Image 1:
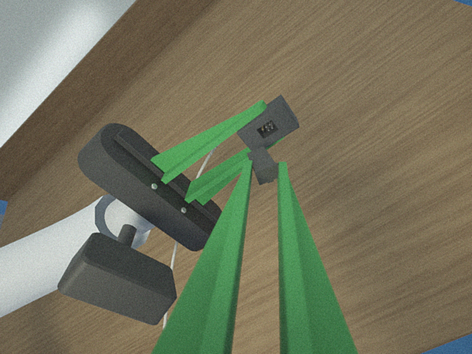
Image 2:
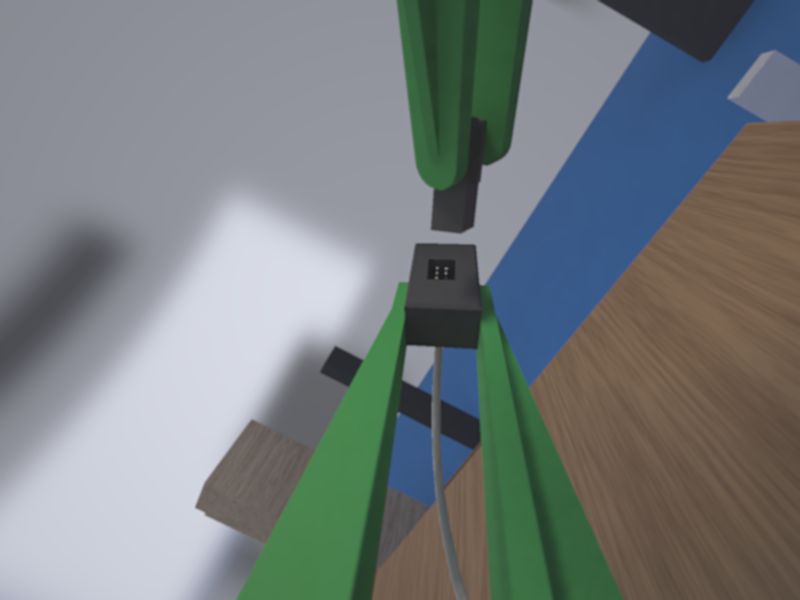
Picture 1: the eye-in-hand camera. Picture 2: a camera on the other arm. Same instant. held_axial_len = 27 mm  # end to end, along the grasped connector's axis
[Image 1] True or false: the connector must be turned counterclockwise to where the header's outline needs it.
True

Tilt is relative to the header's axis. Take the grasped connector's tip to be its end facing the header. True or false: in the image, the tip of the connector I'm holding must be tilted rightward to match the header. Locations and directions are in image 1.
True

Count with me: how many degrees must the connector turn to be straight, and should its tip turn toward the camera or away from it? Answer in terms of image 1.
7 degrees, toward the camera.

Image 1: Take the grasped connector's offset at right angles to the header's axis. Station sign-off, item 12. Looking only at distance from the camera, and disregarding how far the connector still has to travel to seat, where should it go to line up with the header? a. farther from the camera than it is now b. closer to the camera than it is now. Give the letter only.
b

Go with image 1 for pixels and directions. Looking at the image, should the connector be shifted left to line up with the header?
No

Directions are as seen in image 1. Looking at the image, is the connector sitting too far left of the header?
Yes

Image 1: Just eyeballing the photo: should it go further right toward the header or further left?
It should go further right.

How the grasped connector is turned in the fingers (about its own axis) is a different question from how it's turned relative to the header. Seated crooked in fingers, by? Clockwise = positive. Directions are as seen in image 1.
-19°
